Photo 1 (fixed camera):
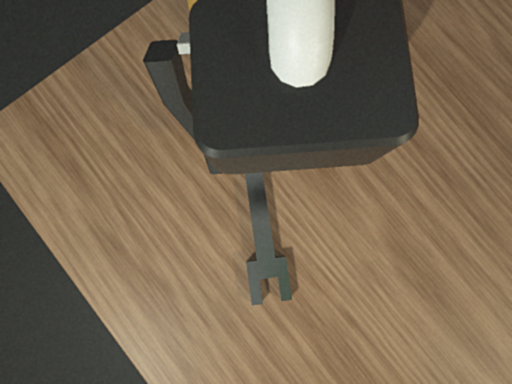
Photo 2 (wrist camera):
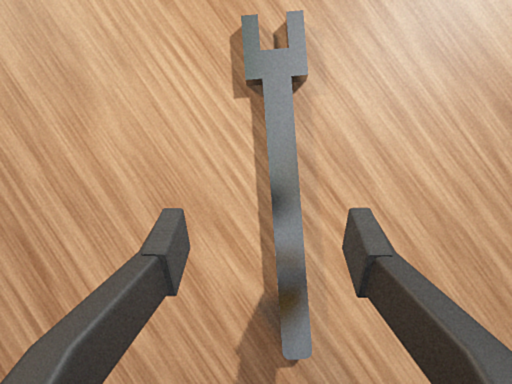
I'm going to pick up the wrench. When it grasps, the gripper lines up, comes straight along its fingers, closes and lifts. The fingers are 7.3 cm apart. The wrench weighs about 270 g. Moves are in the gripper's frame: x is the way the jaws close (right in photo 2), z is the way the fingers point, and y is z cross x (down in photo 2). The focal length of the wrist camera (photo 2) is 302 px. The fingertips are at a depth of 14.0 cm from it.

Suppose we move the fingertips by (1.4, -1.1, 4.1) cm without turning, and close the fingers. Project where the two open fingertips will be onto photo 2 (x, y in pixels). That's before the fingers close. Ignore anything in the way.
(224, 166) and (356, 165)

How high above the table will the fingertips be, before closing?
1.1 cm

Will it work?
Yes.

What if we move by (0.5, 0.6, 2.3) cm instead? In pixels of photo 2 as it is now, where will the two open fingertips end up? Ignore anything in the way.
(207, 210) and (342, 209)

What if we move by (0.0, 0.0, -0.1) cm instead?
(186, 231) and (345, 231)

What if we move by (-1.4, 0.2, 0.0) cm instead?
(158, 231) and (313, 232)
